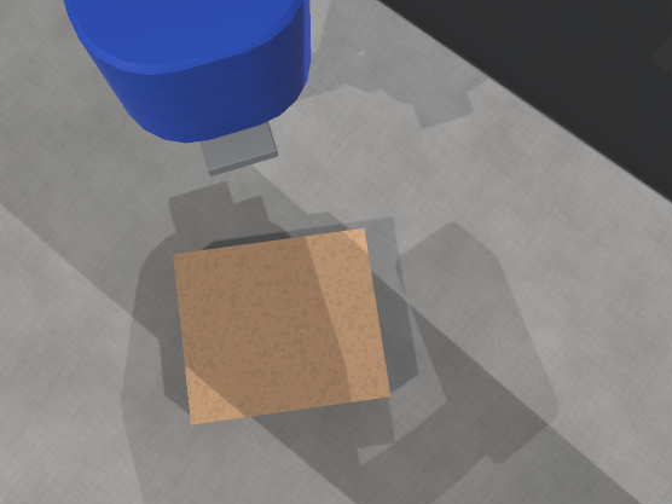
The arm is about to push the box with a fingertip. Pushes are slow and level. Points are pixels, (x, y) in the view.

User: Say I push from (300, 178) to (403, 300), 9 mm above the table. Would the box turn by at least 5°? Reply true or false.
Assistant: true
